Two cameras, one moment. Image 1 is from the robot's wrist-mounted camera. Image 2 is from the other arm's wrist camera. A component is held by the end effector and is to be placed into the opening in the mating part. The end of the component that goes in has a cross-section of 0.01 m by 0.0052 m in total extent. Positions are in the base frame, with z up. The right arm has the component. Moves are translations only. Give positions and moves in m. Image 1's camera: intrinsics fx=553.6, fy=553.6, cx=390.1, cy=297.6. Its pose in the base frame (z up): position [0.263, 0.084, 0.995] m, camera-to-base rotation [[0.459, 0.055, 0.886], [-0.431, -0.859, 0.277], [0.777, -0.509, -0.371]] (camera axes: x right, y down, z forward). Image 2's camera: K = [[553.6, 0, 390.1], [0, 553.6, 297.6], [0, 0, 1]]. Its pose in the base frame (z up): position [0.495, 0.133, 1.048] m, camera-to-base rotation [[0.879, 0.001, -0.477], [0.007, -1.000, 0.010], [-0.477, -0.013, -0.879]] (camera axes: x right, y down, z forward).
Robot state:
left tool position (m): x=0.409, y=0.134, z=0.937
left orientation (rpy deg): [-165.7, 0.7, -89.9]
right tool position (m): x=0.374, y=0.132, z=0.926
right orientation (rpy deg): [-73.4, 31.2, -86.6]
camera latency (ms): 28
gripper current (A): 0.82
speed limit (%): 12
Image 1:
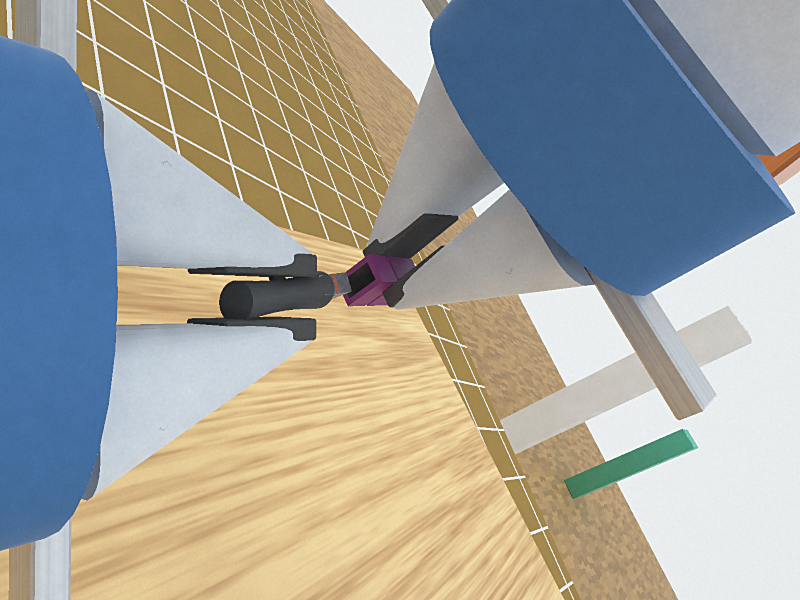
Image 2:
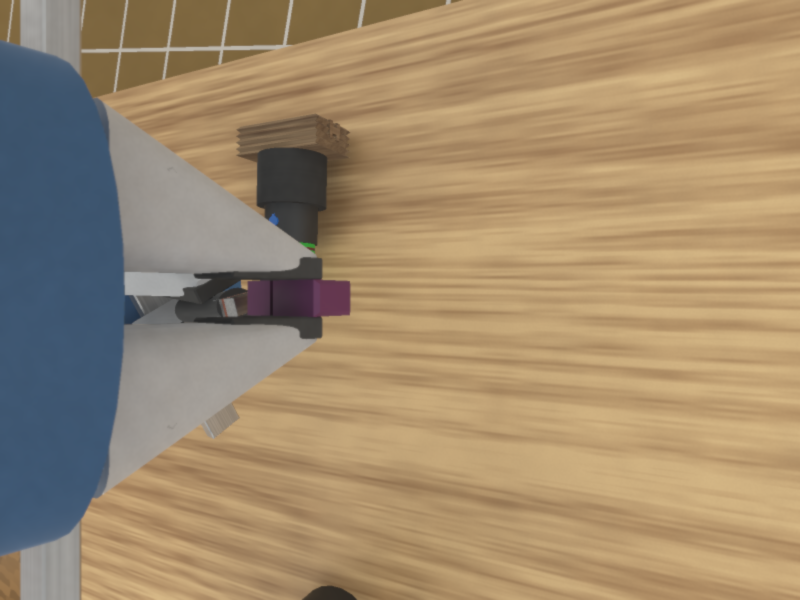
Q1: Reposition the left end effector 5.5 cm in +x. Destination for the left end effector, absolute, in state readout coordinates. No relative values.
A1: x=0.464, y=0.134, z=0.937
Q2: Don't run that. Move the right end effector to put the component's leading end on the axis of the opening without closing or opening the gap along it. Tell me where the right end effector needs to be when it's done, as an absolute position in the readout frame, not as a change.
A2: x=0.374, y=0.133, z=0.928
